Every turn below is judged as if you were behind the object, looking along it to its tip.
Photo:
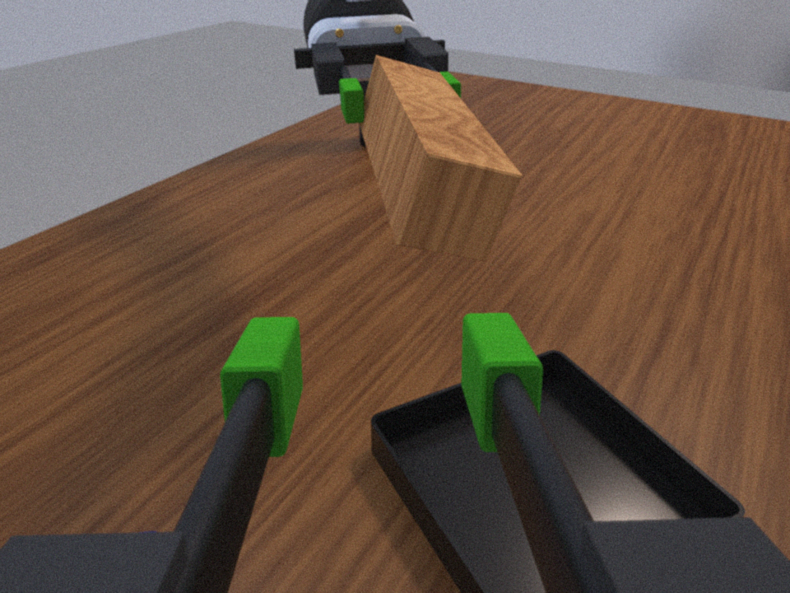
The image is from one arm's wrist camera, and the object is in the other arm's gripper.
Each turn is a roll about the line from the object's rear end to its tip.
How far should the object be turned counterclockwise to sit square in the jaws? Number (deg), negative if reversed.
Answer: -17.8
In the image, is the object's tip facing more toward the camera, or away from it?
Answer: toward
